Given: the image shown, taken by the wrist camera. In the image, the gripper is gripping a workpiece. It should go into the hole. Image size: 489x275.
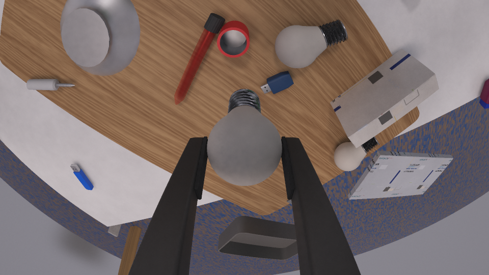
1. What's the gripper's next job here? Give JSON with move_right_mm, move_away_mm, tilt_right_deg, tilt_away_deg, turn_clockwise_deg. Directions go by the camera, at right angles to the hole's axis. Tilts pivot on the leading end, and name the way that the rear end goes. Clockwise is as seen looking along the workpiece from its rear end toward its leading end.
{"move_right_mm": -8.7, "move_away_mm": -19.8, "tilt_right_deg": 0, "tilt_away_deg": 0, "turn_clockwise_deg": 0}
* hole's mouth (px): (233, 42)
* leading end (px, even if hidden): (244, 101)
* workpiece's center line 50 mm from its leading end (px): (244, 174)
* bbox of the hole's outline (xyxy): [219, 30, 246, 55]
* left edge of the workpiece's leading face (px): (230, 100)
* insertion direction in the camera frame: [0.00, -0.67, 0.75]
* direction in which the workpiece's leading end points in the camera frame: [0.00, -0.67, 0.75]
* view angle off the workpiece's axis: 32.4 degrees
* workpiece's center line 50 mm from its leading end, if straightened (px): (244, 174)
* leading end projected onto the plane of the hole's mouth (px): (244, 70)
